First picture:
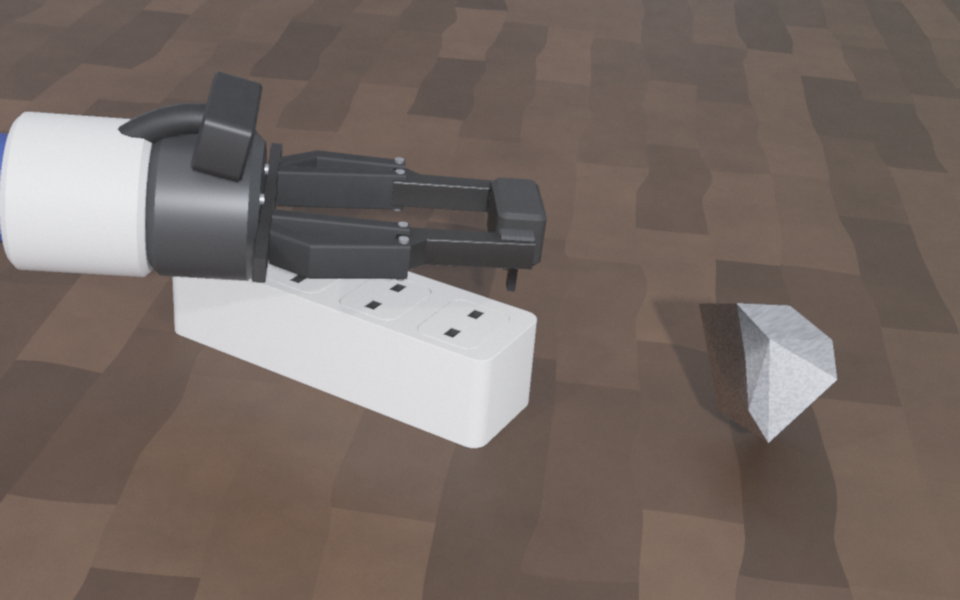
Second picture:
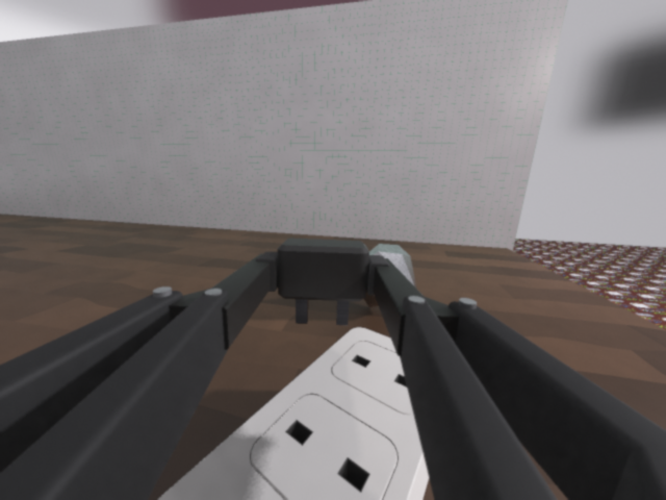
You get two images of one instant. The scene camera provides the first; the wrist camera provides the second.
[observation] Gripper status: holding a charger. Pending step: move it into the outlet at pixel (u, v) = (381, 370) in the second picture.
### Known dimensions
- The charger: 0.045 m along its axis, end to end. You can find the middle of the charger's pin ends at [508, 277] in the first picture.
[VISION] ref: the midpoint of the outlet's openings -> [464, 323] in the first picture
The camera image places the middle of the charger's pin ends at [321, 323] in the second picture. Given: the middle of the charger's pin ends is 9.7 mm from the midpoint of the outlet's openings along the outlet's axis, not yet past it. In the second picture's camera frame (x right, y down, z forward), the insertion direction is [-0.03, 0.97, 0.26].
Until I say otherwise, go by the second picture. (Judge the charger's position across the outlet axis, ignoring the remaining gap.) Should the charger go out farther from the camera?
No
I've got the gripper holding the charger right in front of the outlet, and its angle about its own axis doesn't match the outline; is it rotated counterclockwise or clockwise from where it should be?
It's rotated 34° counterclockwise from where it should be.
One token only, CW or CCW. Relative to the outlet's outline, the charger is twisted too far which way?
CCW
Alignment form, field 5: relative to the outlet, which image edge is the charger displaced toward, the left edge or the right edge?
Left edge
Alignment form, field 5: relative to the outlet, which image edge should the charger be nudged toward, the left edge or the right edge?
Right edge
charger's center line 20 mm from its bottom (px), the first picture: [513, 242]
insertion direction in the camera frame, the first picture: [-0.07, 0.88, 0.48]
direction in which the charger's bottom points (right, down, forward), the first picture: [-0.11, 0.87, 0.48]
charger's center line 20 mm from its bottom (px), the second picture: [322, 288]
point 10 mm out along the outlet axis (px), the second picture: [383, 352]
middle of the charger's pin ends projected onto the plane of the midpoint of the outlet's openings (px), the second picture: [321, 338]
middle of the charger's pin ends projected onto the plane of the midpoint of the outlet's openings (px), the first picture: [506, 295]
